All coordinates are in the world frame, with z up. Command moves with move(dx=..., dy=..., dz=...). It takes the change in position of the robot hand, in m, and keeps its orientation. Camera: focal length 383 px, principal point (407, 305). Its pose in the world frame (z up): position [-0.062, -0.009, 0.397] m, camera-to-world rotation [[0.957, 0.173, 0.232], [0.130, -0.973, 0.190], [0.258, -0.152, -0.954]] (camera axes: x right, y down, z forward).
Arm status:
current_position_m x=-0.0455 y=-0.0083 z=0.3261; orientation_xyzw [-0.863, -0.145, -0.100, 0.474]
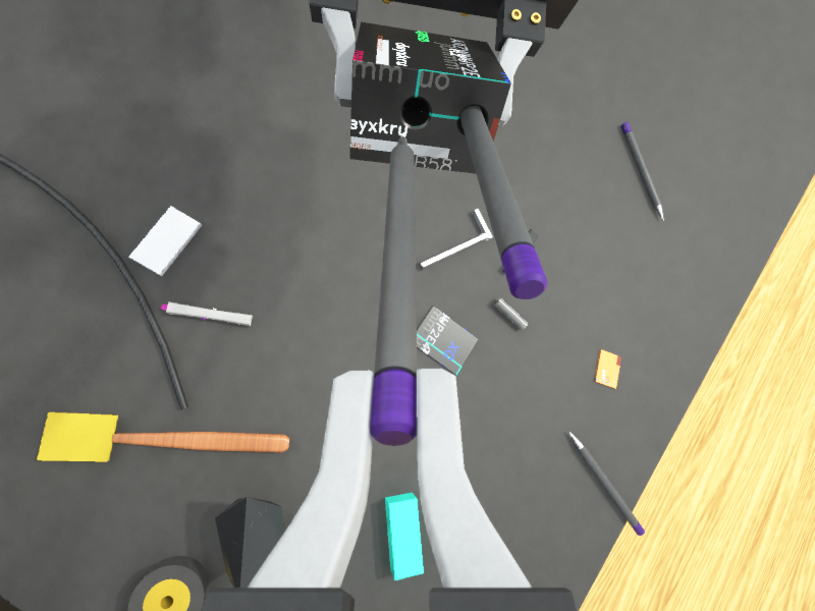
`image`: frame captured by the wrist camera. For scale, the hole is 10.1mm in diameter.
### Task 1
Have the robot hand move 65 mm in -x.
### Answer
move(dx=-0.0650, dy=0.0000, dz=0.0000)

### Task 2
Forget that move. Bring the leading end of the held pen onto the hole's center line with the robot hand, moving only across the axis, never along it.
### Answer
move(dx=0.0026, dy=0.0041, dz=0.0064)
